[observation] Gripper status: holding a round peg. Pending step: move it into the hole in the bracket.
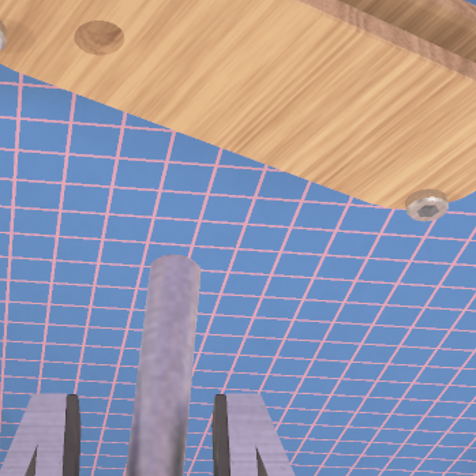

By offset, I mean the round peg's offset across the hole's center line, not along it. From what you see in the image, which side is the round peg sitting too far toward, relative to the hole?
The right
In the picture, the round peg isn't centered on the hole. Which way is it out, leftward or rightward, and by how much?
Rightward, 9.8 mm
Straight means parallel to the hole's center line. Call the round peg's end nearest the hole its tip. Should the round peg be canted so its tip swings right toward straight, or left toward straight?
Left
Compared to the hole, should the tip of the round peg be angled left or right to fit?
Left.
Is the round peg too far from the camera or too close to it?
Too far from the camera, by 3.6 mm.
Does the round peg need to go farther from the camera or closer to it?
Closer to the camera, by 3.6 mm.
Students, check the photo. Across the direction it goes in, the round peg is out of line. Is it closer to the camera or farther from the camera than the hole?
Farther
